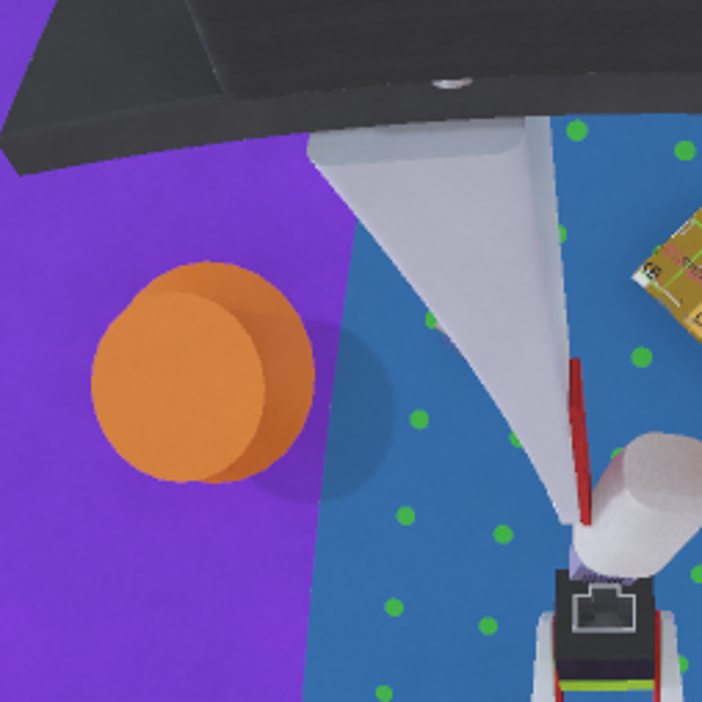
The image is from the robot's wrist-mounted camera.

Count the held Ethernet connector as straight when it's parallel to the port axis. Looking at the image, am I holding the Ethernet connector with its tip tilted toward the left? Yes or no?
Yes
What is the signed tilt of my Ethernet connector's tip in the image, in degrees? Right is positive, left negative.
-16°
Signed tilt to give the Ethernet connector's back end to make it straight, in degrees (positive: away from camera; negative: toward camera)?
+5°
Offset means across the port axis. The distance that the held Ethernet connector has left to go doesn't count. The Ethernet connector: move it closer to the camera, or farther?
Farther
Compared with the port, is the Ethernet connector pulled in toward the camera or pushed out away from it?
Pulled in
